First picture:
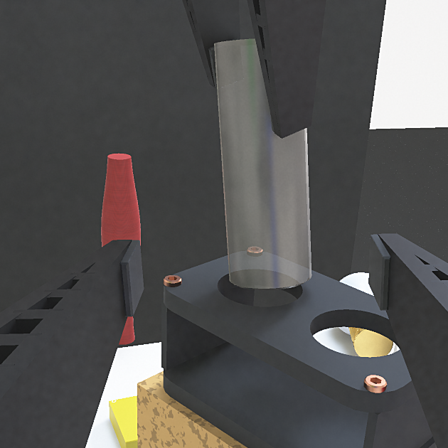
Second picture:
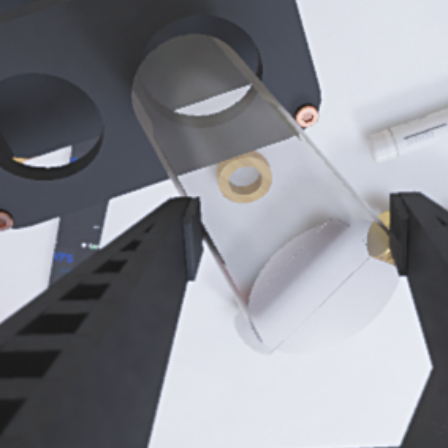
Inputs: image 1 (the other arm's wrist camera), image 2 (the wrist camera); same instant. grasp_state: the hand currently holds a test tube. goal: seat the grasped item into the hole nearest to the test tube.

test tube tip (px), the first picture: (270, 279)
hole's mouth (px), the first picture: (260, 286)
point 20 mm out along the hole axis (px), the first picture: (263, 234)
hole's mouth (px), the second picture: (202, 74)
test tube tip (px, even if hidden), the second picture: (189, 89)
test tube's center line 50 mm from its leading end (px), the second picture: (264, 198)
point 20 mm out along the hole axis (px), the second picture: (211, 113)
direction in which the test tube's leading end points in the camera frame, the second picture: [-0.41, -0.56, 0.72]
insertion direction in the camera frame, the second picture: [-0.21, -0.61, 0.77]
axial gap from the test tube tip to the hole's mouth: 4.0 mm
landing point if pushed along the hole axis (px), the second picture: (187, 81)
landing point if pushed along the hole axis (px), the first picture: (269, 290)
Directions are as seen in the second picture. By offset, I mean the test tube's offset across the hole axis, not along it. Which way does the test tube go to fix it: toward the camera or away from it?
Toward the camera, 1.3 mm.
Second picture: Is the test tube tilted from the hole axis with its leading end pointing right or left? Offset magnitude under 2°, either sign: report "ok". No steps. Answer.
left
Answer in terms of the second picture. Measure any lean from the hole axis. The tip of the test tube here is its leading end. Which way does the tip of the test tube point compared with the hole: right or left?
Left
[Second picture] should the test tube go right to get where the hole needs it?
yes
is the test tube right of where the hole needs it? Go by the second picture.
no
